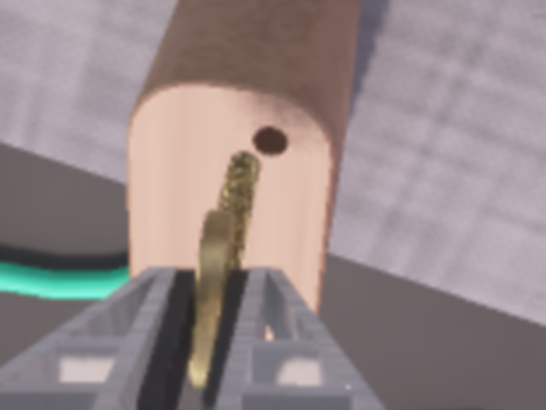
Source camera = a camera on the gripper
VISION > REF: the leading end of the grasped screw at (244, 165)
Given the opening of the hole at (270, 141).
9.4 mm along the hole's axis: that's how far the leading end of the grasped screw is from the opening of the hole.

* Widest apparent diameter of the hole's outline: 36 px
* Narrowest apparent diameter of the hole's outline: 30 px
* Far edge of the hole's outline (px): (266, 156)
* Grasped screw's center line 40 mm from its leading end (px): (211, 305)
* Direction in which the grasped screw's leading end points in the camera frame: [0.01, -0.38, 0.92]
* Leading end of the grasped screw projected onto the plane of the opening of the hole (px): (256, 122)
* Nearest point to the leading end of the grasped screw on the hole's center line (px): (259, 184)
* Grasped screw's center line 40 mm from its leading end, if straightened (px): (181, 404)
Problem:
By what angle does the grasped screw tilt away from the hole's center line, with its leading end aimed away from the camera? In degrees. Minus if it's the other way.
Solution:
17
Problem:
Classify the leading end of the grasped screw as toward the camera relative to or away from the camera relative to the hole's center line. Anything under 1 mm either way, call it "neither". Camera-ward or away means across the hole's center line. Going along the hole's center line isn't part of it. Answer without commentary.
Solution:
Toward
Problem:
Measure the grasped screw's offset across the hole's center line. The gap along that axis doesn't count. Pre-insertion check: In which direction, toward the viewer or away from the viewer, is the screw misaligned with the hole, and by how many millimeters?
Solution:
Toward the viewer, 2.3 mm
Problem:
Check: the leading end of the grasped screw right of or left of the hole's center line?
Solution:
Left
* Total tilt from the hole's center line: 17°
